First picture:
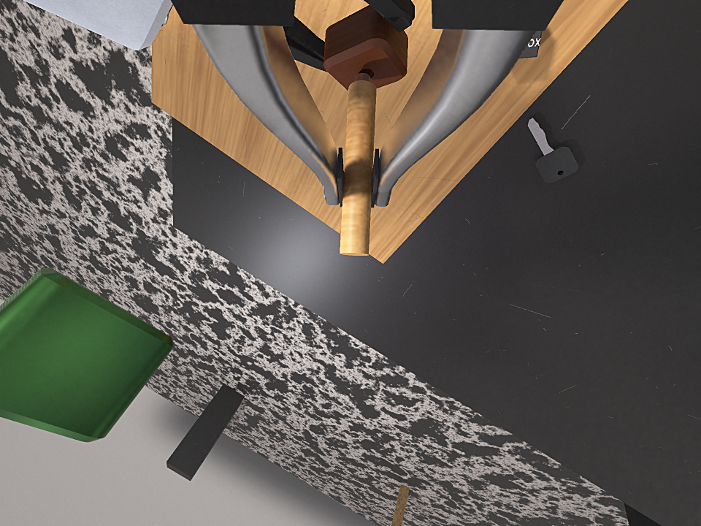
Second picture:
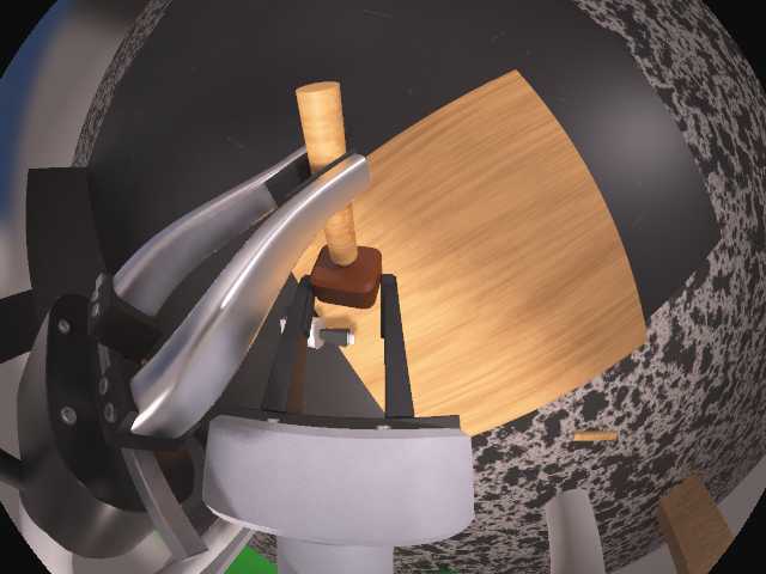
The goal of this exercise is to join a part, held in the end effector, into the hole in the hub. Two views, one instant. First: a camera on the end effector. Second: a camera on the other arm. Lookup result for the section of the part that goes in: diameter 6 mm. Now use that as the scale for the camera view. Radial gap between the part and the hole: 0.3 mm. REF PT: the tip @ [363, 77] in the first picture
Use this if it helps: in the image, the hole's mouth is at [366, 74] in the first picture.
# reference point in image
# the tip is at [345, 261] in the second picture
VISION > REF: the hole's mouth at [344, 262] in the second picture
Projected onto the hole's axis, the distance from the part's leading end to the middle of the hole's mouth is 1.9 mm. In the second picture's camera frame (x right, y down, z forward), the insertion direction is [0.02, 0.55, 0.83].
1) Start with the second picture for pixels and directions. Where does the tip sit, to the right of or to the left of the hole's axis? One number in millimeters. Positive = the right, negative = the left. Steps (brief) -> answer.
Tip at [345, 261], hole at [344, 262]
Gap along the axis ≈ 1.9 mm
Pushed straight in, it lands at [345, 264]
Its miss has a component of 0.5 px to the right
Scale that way ≈ 2.24 px/mm
Offset = 0.5 / 2.24 = 0.2 mm
Answer: 0.2
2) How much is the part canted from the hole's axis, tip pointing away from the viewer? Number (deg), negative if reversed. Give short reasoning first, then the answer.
Tip at [345, 261]
50 mm back along its center line: [328, 160]
If it were straight, that would be at [327, 160]
The difference has a component of 0.1 px toward the viewer
At about 1.44 px/mm, that's 0.1 / 1.44 = 0.1 mm
Its rear end leans asin(0.1 / 50) = 0° that way
Answer: 0
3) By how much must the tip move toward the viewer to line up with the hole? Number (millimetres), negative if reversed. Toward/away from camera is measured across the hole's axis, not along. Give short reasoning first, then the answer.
The second picture: tip at [345, 261], hole at [344, 262]
The first picture: tip at [363, 77], hole at [366, 74]
Let g be the gap along the axis, d the offset away from the second picture's camera, and s the offset to the right in the second picture
s ≈ 0.2 mm
In the second picture it looks 0.2 mm out along the axis: 0.65 g + 0.76 d = 0.2
In the first picture it looks -1.3 mm across the axis (right is positive): 0.84 d - 0.54 s = -1.3
Solving: g = 2.0 mm, d = -1.4 mm
Answer: -1.4
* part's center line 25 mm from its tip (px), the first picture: [360, 135]
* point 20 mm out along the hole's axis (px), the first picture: [364, 120]
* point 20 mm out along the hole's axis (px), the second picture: [339, 230]
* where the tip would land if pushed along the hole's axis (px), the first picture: [363, 73]
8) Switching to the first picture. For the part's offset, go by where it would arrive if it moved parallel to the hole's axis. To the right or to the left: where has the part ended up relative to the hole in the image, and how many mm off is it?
To the left, 1.3 mm
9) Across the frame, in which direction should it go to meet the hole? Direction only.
right
